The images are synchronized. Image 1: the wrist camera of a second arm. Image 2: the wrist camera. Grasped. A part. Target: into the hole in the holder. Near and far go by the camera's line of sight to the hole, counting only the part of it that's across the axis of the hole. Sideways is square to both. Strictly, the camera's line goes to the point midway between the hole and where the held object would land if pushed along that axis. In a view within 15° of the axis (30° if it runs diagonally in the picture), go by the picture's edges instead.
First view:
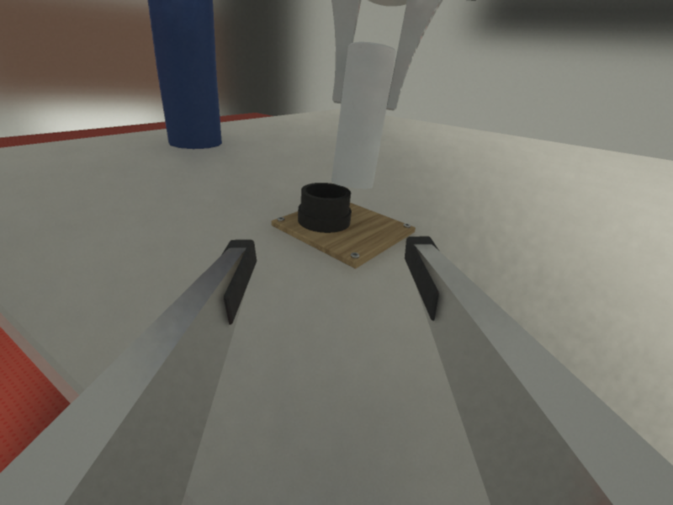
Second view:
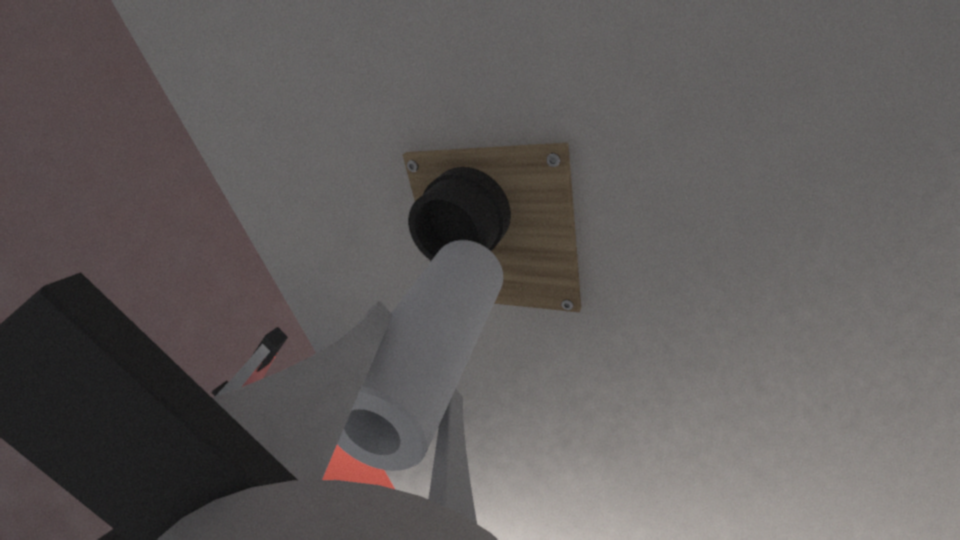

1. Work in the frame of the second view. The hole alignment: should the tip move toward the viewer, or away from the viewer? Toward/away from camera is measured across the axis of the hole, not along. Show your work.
The second view: tip at (467, 273), hole at (445, 232)
The first view: tip at (351, 183), hole at (326, 190)
Let g be the gap along the axis, d the offset away from the second view's camera, and s the offset to the right in the second view
s ≈ 19.1 mm
In the second view it looks 5.8 mm out along the axis: 0.64 g + 0.76 d - 0.06 s = 5.8
In the first view it looks 6.6 mm out along the axis: 0.94 g - 0.34 d + 0.02 s = 6.6
Solving: g = 7.6 mm, d = 2.7 mm
Final answer: Toward
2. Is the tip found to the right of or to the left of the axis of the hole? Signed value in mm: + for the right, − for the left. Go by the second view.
19.1
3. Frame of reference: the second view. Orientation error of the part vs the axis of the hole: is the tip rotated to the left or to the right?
Left
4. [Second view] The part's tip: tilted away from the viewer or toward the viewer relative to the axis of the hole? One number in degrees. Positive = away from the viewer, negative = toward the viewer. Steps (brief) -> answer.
If it were straight, the part would be seen about 42° from end-on
It's seen about 35° from end-on
Its tail end leans 42 - 35 = 7° toward the viewer, so its tip points away from the viewer
Final answer: 7
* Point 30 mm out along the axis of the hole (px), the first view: (328, 151)
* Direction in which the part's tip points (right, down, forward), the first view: [-0.13, 0.92, 0.37]
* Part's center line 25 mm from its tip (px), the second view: (449, 304)
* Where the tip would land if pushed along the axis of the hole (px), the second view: (474, 264)
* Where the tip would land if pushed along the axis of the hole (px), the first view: (350, 193)
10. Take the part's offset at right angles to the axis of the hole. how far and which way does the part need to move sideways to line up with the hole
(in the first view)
19.2 mm left
